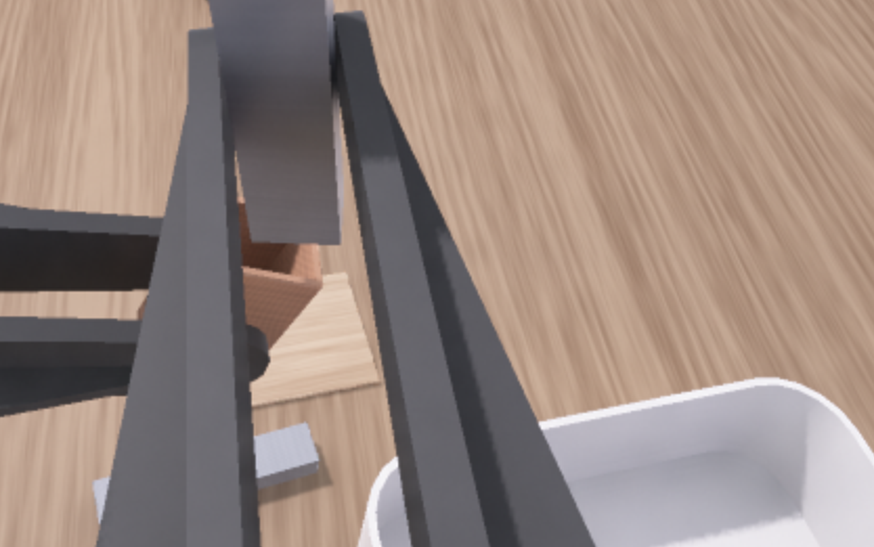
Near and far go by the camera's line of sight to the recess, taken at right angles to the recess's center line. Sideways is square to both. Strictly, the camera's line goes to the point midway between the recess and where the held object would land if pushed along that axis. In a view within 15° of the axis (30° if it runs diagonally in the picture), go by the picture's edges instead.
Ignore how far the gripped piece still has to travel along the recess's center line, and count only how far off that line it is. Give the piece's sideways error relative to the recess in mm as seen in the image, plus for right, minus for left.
+2 mm
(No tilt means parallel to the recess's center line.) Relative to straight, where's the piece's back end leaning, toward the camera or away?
It's leaning toward the camera.
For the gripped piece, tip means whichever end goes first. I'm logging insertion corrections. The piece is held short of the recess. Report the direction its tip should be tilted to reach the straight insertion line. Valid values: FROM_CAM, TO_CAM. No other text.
TO_CAM
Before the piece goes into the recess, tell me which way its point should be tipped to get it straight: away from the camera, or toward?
Toward
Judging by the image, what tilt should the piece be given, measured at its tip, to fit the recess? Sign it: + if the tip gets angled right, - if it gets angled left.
-23.0°
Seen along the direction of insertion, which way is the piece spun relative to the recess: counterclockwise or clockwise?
It's spun clockwise.
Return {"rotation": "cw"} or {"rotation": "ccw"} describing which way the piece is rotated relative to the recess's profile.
{"rotation": "cw"}
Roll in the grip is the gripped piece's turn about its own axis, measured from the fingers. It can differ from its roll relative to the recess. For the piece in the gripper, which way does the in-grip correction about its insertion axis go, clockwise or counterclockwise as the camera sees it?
counterclockwise
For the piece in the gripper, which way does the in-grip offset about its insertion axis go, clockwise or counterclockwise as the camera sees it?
clockwise
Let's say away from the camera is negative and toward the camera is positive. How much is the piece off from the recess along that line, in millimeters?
+4 mm
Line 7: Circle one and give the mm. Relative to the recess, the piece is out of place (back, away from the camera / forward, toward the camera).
Forward, toward the camera, 4 mm
